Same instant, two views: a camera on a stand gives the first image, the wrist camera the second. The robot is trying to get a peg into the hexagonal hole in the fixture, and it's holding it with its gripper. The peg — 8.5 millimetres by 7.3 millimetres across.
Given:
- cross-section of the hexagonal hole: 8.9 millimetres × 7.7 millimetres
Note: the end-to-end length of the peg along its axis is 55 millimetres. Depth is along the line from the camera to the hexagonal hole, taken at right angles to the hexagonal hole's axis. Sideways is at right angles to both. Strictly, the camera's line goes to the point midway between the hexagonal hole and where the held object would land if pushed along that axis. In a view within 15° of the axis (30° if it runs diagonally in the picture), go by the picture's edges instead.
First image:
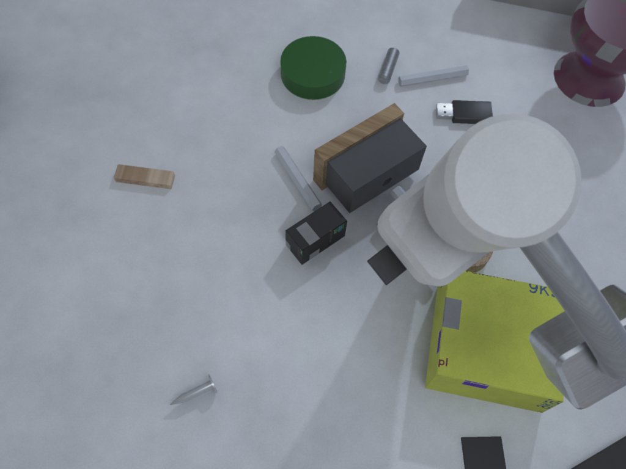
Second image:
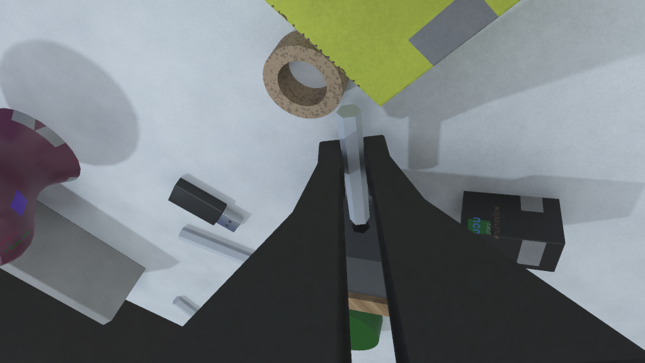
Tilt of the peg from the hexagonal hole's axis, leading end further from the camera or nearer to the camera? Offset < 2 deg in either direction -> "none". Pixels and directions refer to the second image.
none
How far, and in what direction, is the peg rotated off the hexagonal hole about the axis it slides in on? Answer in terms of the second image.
16.6 degrees counterclockwise
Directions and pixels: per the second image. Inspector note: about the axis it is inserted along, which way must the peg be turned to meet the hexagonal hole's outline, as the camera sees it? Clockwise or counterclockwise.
clockwise
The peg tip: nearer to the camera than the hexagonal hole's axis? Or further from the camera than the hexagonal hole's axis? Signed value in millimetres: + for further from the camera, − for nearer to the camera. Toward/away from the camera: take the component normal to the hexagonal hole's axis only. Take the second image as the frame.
-3
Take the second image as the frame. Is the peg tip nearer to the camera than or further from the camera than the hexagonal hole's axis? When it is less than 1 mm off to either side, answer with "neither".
Nearer
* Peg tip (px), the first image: (395, 190)
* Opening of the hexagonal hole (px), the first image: (387, 181)
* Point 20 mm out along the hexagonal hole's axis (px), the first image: (405, 202)
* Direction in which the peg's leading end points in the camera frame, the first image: [-0.58, -0.73, 0.35]
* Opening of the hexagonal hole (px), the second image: (360, 226)
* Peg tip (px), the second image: (359, 217)
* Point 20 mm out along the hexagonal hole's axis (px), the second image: (357, 195)
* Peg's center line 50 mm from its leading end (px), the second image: (349, 123)
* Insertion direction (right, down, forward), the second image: [0.13, 0.71, 0.69]
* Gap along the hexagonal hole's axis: 10 mm
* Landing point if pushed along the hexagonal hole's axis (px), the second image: (361, 232)
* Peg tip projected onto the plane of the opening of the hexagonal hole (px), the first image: (386, 180)
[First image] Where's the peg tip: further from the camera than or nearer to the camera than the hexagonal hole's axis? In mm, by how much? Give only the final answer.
Nearer, 3 mm
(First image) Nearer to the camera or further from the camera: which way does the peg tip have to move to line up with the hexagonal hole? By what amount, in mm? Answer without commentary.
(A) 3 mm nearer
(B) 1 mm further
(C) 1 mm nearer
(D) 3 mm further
D
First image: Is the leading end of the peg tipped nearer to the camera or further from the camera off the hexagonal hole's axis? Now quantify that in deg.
Further, 0.1 deg
